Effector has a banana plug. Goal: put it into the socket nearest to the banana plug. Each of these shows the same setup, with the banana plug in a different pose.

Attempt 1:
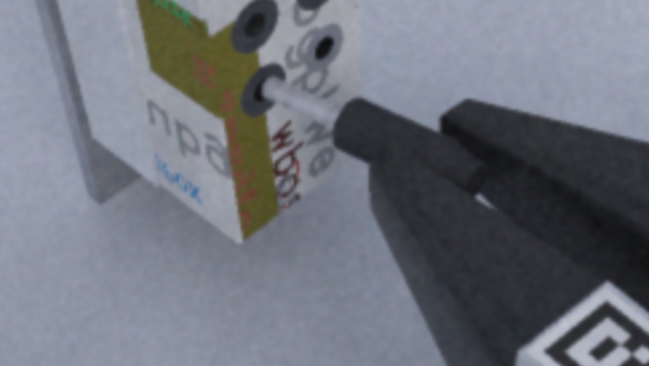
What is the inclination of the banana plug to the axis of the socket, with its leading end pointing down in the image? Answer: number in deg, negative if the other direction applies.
8
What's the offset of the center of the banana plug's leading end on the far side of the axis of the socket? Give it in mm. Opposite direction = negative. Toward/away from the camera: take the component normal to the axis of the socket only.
-1
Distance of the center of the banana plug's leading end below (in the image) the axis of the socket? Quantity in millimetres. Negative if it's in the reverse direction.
-1
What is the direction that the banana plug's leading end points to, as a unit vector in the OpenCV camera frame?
[-0.80, -0.39, 0.45]

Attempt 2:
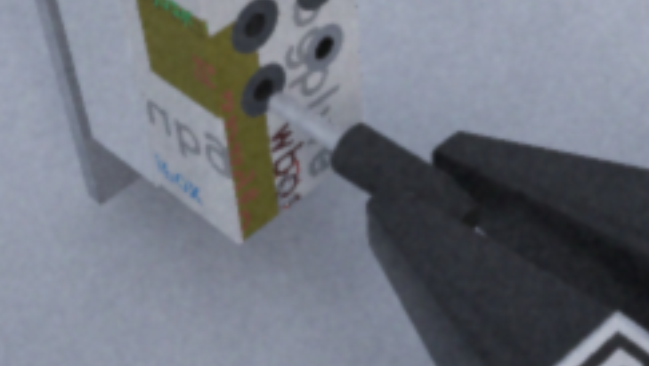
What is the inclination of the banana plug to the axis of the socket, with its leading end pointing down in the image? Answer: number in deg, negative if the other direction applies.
2
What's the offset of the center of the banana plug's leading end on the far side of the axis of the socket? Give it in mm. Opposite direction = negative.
-2
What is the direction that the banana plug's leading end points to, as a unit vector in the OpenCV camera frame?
[-0.74, -0.48, 0.47]

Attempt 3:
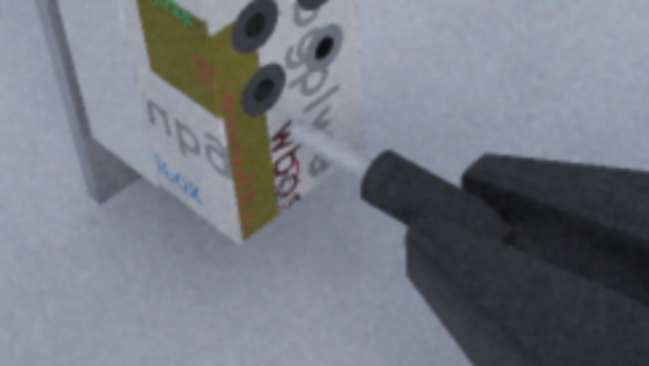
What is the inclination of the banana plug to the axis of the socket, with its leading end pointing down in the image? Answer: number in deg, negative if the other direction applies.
4
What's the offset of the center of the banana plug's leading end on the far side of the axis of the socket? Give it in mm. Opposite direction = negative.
-1
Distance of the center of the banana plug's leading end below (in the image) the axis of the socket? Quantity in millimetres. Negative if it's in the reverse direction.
2
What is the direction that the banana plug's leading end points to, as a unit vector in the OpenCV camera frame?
[-0.79, -0.45, 0.42]
